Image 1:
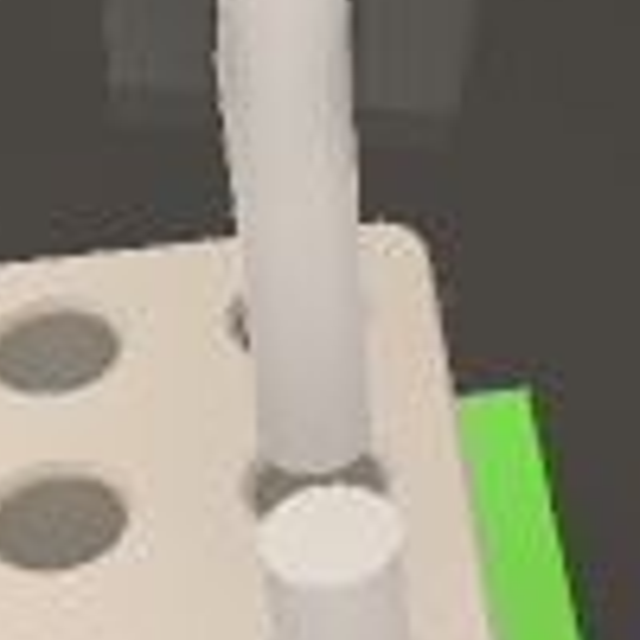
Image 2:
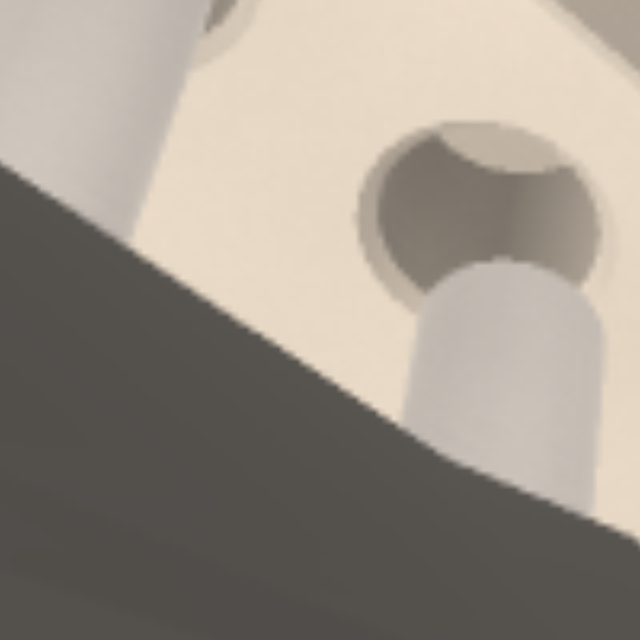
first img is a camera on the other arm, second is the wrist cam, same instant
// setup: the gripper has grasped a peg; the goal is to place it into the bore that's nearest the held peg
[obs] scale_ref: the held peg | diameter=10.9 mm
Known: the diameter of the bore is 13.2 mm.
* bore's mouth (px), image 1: (319, 480)
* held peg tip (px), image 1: (314, 435)
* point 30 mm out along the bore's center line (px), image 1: (294, 245)
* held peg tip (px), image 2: (512, 341)
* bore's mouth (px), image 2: (488, 234)
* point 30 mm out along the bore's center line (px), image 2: (439, 537)
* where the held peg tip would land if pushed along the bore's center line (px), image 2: (523, 262)
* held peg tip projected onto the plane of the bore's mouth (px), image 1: (321, 499)
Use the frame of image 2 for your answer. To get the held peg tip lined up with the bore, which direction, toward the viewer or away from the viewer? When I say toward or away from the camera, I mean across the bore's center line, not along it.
toward
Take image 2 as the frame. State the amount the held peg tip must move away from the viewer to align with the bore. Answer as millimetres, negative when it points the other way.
-1
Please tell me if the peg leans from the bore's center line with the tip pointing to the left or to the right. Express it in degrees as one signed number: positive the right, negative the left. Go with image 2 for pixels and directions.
-0.4
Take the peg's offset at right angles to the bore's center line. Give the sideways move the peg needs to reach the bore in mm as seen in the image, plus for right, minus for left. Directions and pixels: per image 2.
-2 mm
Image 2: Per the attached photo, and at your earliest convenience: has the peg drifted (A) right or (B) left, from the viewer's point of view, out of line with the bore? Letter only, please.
A
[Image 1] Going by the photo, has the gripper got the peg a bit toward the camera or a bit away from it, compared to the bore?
A bit toward the camera, 3 mm.
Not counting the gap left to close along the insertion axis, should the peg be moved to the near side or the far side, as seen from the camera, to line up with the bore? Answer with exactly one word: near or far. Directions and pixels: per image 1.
far
